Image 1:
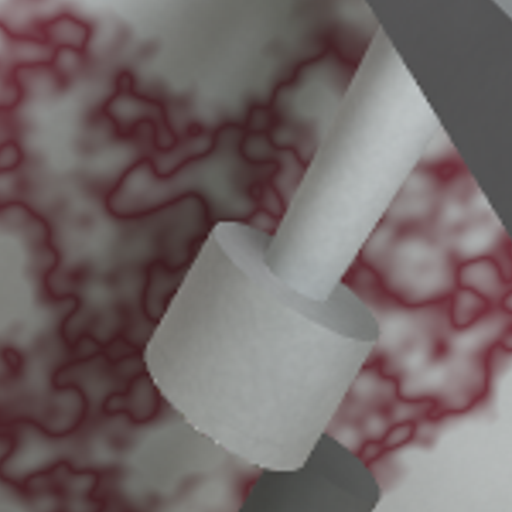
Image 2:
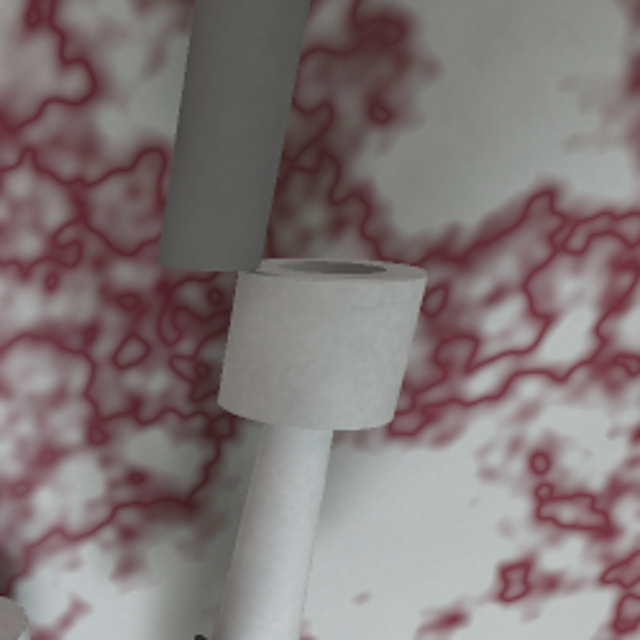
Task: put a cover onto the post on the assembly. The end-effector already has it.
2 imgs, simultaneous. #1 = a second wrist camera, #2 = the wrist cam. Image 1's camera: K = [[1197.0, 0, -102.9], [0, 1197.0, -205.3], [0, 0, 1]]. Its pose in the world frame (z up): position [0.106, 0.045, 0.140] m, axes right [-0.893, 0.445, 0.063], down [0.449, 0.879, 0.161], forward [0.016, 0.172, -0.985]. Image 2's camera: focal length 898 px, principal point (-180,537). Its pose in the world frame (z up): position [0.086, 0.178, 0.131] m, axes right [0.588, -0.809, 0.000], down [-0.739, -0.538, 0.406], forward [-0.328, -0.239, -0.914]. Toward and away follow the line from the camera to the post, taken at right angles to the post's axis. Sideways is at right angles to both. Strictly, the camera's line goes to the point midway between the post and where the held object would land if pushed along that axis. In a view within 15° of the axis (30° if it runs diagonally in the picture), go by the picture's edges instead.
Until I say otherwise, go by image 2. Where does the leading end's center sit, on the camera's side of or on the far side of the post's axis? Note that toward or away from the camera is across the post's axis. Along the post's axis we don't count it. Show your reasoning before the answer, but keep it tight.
Image 2: leading end at (330,267), post at (207,265)
Image 1: leading end at (222,404), post at (334,461)
Let g be the gap along the axis, d the offset away from image 2's camera, and s the offset to the right in image 2
s ≈ 11.1 mm
In image 2 it looks -0.3 mm out along the axis: 0.99 g - 0.11 d + 0.01 s = -0.3
In image 1 it looks -10.3 mm across the axis (right is positive): -0.9 d - 0.43 s = -10.3
Solving: g = 0.3 mm, d = 6.1 mm
Answer: Far side
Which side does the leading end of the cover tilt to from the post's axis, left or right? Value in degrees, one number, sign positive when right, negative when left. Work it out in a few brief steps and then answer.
Leading end at (330,267)
30 mm back along its center line: (275,541)
If it were straight, that would be at (269,541)
The difference has a component of 5.7 px right
At about 9.83 px/mm, that's 5.7 / 9.83 = 0.6 mm
Its back end leans asin(0.6 / 30) = 1° that way, so its leading end points left
Answer: -1
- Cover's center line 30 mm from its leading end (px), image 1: (376,135)
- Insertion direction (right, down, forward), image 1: [-0.46, 0.88, 0.11]
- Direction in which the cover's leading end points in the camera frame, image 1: [-0.44, 0.89, 0.12]
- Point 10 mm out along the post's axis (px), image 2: (190,365)
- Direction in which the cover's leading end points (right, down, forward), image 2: [-0.02, -0.92, -0.40]
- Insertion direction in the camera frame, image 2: [0.00, -0.91, -0.41]
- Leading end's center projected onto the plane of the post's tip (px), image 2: (331,264)
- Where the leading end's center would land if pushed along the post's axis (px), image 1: (220,406)
